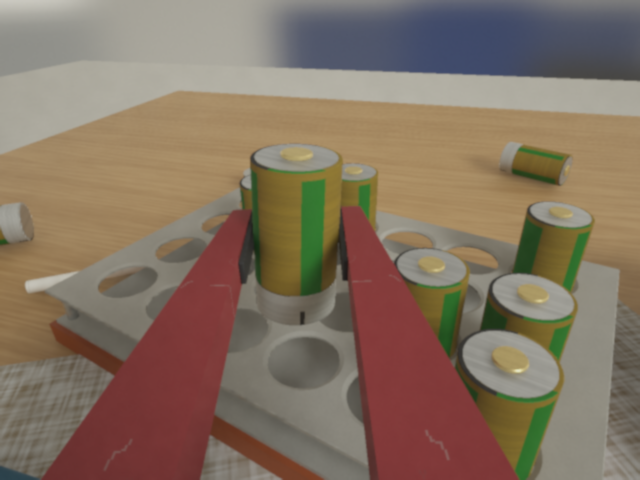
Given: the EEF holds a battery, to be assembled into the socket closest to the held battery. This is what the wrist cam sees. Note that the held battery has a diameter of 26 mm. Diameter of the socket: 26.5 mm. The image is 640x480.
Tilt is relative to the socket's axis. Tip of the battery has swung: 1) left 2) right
1
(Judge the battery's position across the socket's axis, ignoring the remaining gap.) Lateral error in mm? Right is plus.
-1.7 mm
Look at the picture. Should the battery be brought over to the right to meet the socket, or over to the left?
right
